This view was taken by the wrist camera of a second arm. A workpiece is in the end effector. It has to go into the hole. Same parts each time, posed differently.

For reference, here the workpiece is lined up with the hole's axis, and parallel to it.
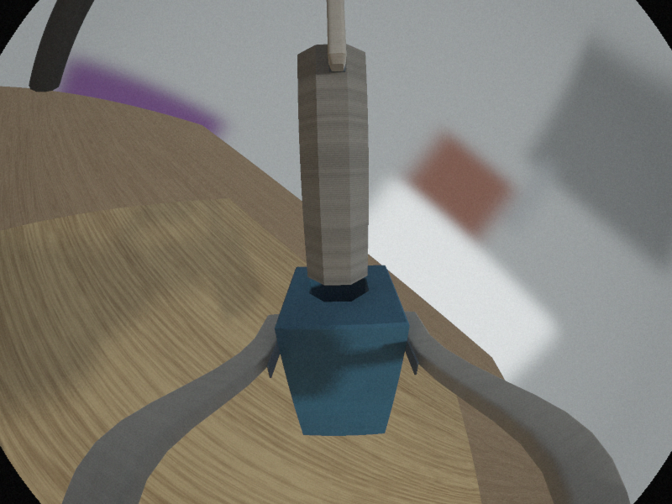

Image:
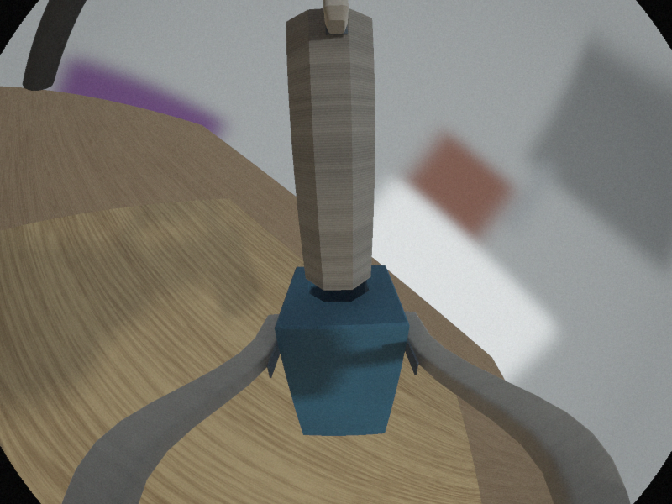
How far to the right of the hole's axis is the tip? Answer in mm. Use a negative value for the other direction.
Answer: 0

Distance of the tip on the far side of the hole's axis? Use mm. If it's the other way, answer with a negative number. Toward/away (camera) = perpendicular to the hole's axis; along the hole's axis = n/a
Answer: -6

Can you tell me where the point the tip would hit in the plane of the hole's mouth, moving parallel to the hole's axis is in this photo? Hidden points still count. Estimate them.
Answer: (338, 294)

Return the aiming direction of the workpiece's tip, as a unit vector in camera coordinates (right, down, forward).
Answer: [0.03, 0.86, 0.51]

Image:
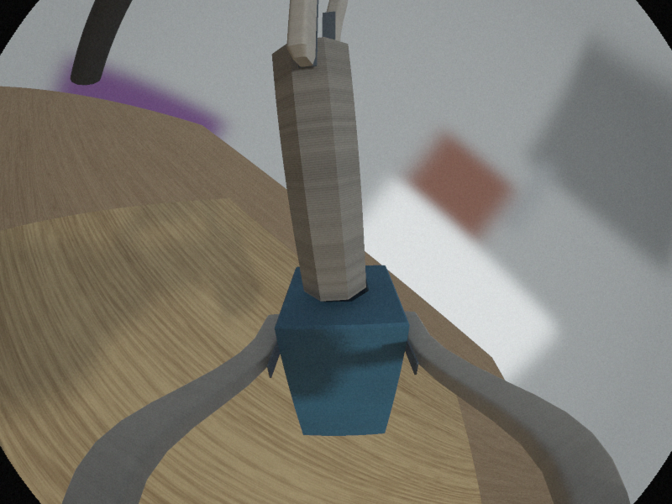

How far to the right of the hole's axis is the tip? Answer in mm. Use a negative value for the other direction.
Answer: -1

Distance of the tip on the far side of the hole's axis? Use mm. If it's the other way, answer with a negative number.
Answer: -5

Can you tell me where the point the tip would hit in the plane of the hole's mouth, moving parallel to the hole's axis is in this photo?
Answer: (335, 292)

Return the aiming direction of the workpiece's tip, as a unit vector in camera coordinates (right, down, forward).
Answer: [0.09, 0.90, 0.42]

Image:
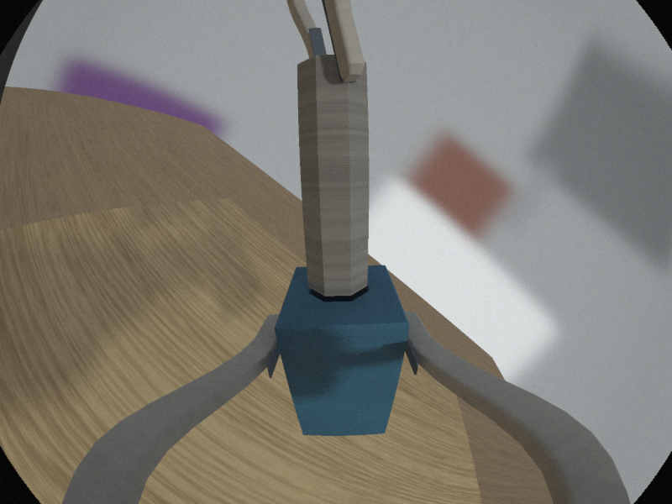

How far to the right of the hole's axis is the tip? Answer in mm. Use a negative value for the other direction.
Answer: 0

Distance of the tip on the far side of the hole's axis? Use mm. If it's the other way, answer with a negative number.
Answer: 0

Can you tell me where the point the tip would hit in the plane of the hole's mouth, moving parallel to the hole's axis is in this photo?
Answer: (338, 285)

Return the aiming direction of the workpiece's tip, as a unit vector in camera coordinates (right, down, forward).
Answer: [0.03, 0.93, 0.37]

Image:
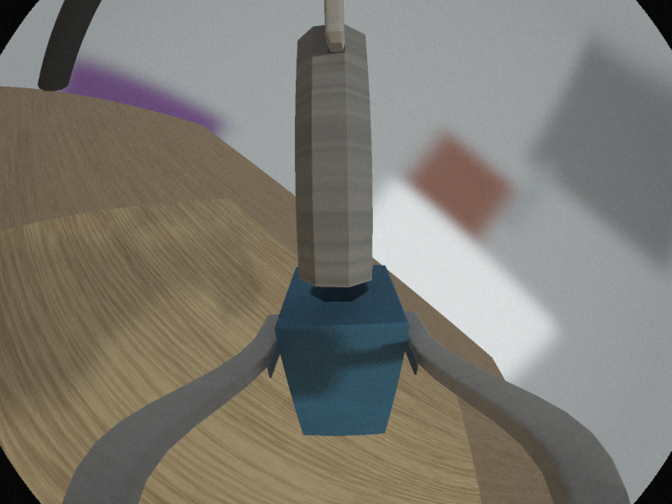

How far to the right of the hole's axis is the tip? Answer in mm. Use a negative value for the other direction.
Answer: 0

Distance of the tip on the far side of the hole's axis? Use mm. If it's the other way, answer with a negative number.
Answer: -14

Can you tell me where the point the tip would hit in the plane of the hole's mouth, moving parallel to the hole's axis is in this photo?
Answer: (337, 307)

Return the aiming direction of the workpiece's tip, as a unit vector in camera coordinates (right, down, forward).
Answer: [0.02, 0.98, 0.20]

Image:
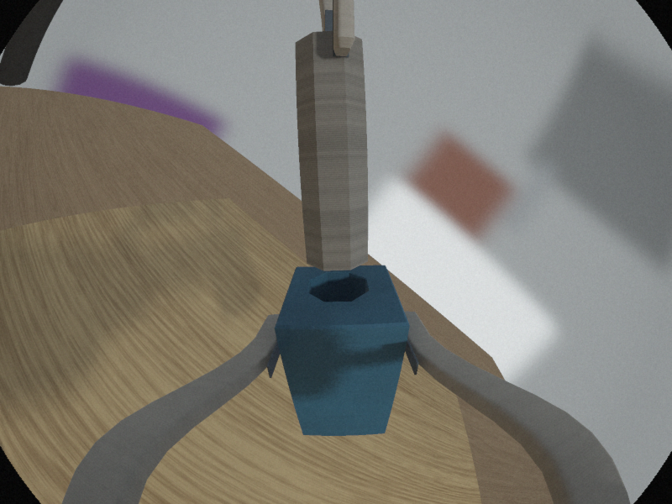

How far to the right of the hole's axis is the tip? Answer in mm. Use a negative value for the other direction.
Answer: 0

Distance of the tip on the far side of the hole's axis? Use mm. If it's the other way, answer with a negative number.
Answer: 0

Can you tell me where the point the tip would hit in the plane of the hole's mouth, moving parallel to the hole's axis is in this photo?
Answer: (338, 284)

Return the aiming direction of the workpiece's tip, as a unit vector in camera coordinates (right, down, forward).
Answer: [0.04, 0.93, 0.36]

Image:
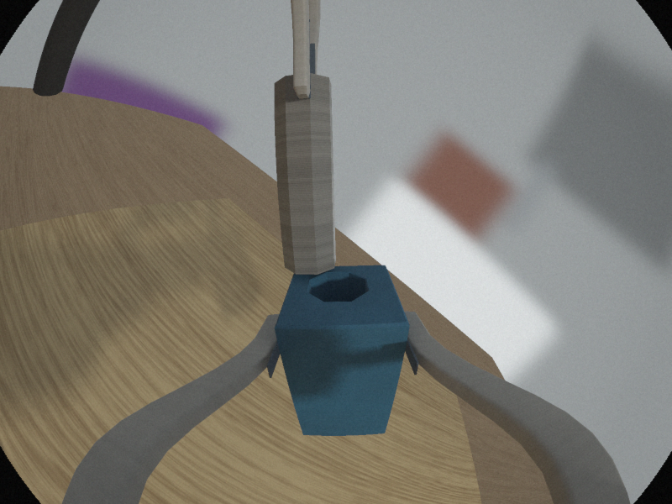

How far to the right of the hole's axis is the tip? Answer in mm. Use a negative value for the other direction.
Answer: -10

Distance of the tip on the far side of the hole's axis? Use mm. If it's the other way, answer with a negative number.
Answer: +14

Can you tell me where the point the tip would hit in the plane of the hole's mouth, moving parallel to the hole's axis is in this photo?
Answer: (311, 268)

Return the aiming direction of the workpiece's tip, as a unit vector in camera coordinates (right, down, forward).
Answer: [0.02, 0.94, 0.34]

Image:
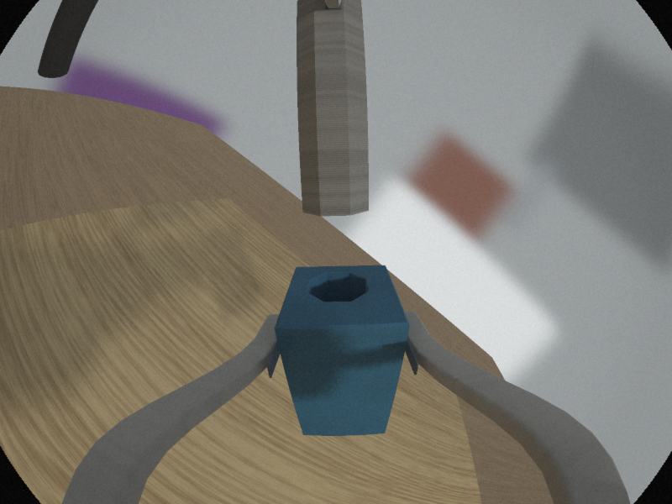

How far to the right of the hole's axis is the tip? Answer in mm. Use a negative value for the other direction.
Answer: 0

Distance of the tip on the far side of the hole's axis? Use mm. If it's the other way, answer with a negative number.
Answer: 0

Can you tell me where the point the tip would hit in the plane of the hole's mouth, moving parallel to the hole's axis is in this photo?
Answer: (337, 285)

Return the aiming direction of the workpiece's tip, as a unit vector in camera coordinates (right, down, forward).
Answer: [0.03, 0.93, 0.37]
